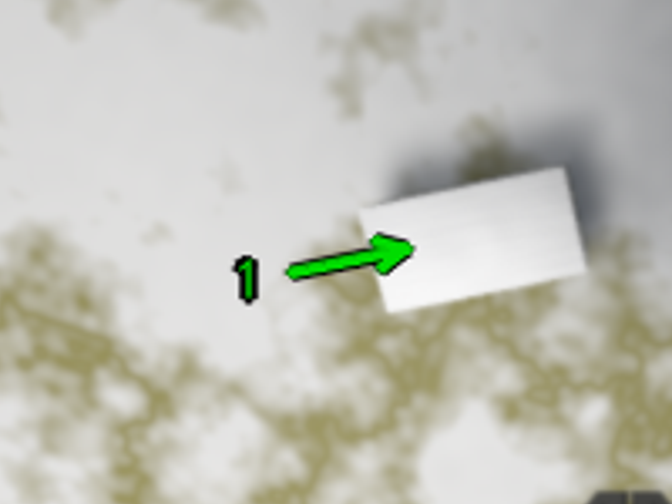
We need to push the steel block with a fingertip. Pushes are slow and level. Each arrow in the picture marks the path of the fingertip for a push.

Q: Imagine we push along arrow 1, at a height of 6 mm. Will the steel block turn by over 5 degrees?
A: No.
